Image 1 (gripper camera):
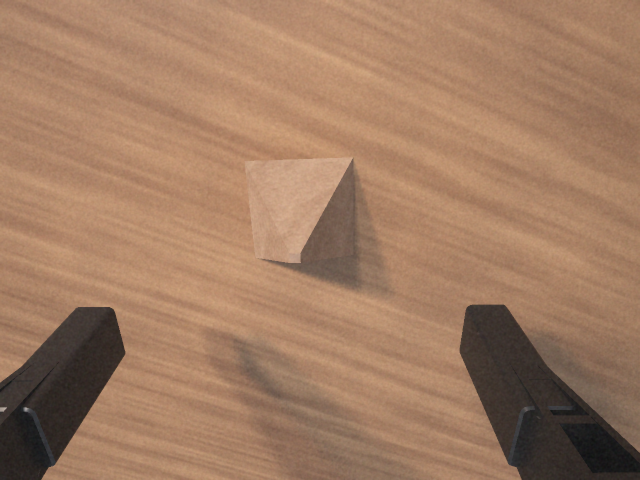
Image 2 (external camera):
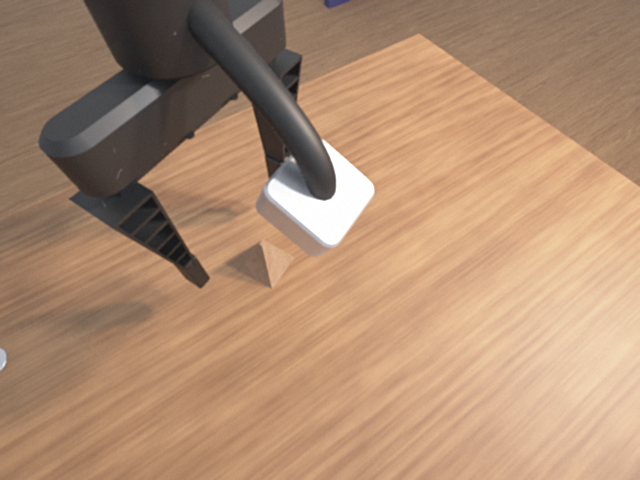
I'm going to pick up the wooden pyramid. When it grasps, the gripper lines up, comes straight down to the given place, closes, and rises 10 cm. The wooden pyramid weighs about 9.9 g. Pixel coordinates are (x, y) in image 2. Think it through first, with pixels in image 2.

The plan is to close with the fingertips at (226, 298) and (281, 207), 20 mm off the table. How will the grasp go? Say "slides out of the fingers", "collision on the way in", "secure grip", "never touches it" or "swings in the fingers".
Way in: clear.
The fingers overlap it by 16 mm from their tips.
Width at the pads: 17 mm
Once gripped, the pads press on it about 25° from head-on.
Weight: about 9.9 g
Center of mass: (265, 258), 5 mm horizontally from the middle of where it's gripped
The pads can hold that.
Answer: secure grip
